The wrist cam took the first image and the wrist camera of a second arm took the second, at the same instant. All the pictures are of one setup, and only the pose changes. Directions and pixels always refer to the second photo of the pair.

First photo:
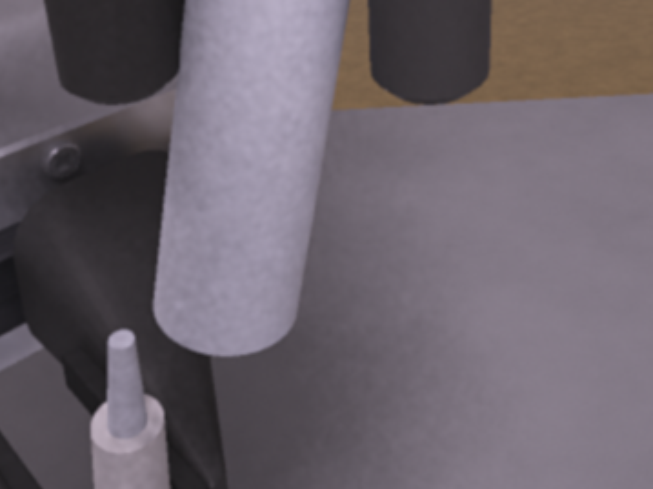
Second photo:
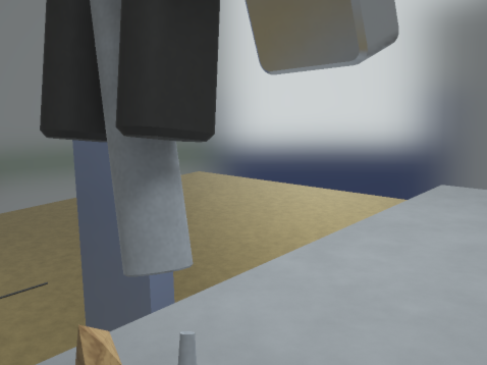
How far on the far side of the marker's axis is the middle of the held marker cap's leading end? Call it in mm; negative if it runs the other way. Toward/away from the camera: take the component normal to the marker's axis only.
8.7

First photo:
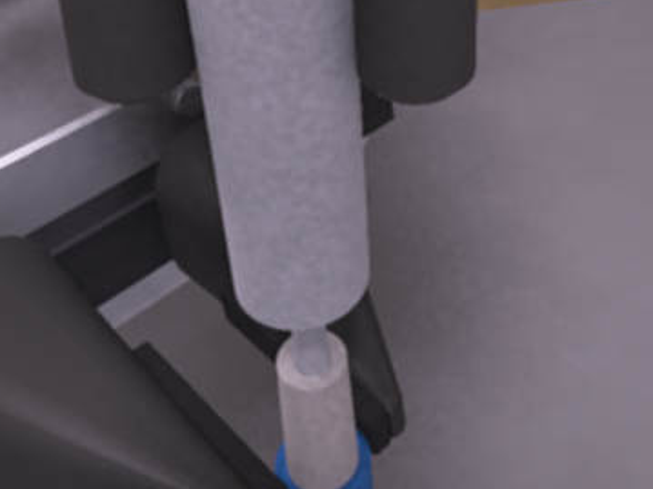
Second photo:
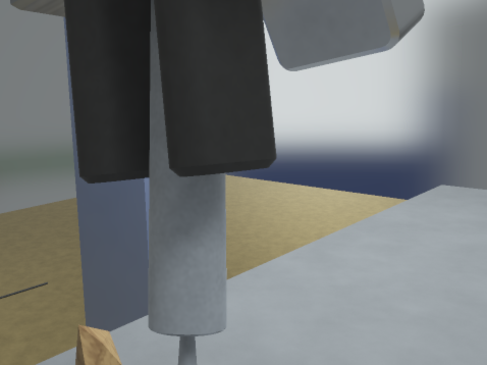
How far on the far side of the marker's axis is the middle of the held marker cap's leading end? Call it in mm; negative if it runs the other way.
0.0

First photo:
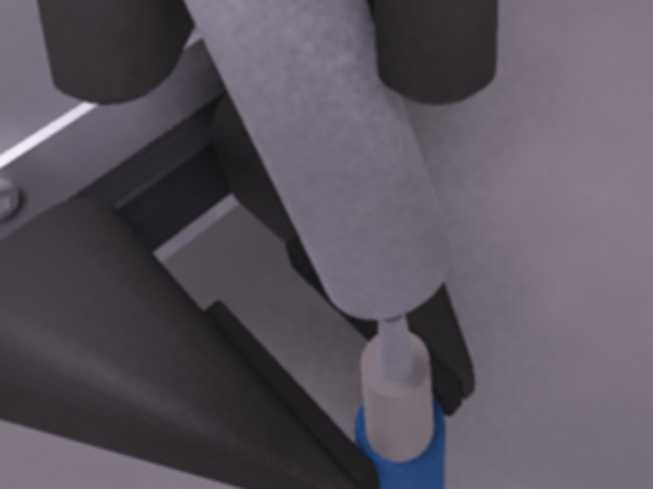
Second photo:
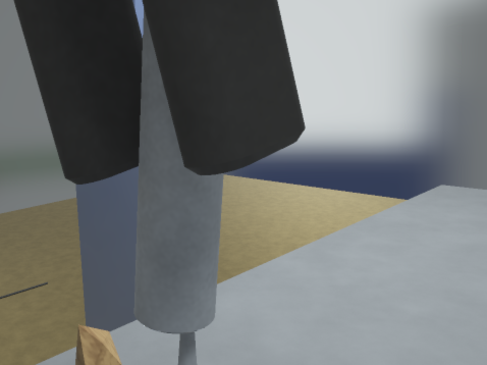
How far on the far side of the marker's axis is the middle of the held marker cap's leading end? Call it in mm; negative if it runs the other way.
-2.0

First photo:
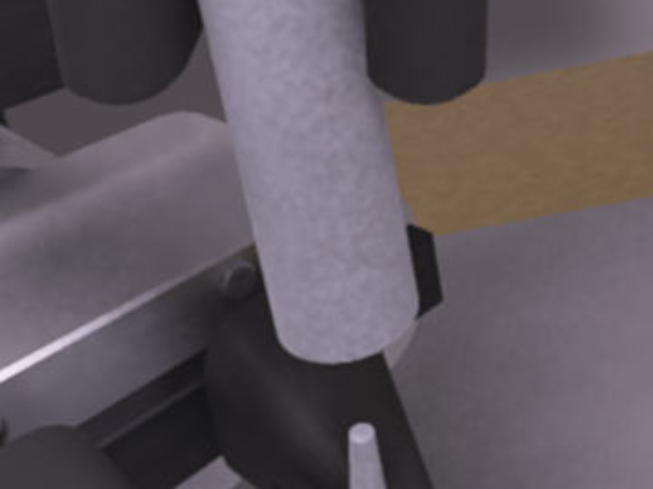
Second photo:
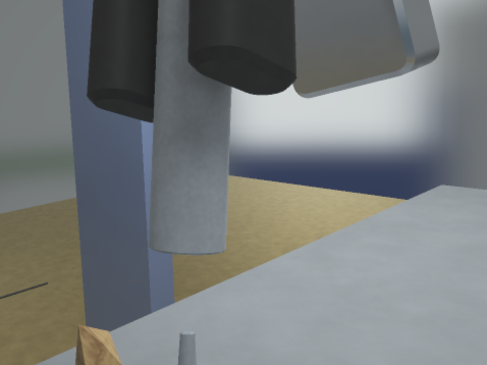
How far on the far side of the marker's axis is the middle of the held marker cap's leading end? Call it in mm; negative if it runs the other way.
0.0

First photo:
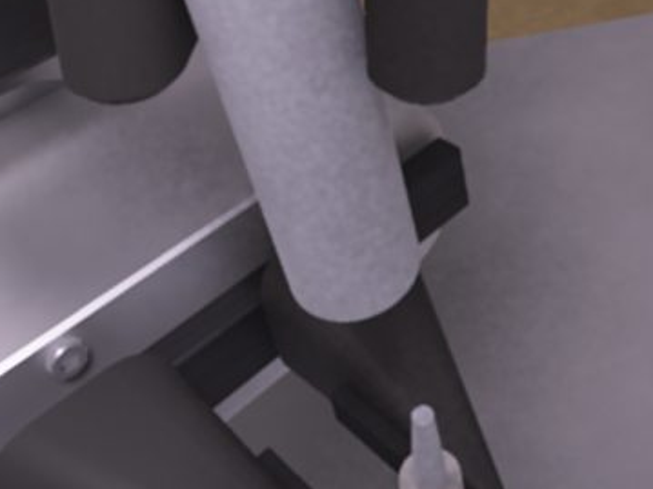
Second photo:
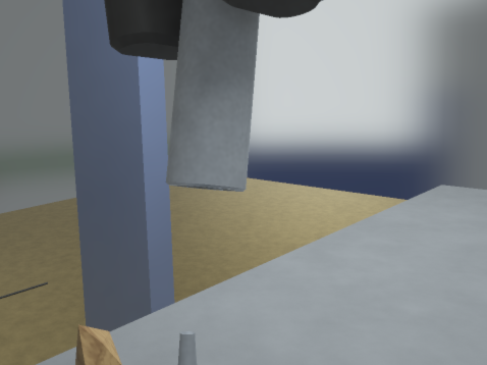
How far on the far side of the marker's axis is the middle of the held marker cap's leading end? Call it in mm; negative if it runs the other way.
-3.3

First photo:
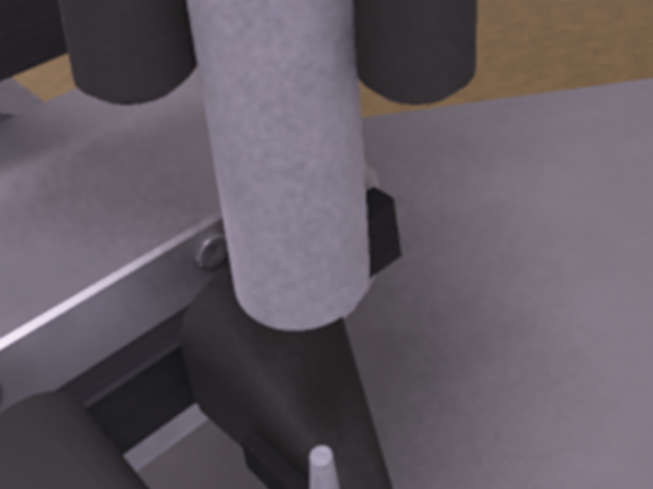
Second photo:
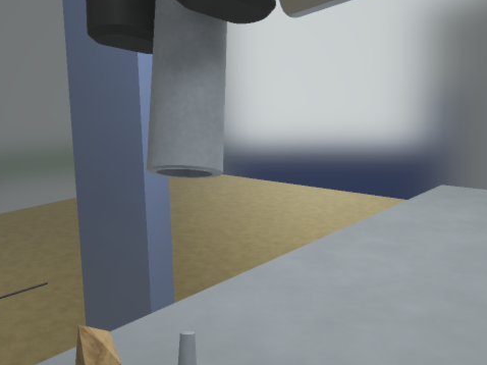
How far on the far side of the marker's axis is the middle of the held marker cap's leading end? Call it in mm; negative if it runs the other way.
-0.4
